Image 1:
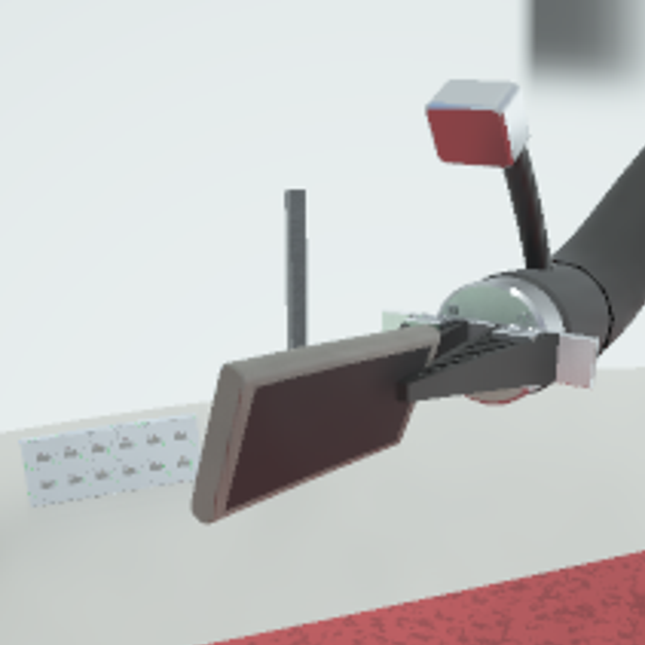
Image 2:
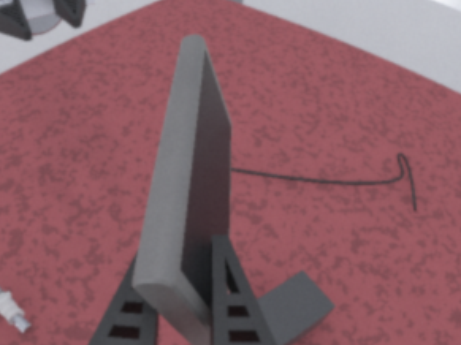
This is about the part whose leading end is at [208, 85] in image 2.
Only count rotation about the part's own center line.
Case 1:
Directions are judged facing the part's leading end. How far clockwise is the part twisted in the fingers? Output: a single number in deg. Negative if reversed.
+19

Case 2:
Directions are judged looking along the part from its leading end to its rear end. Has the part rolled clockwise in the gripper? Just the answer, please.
Yes
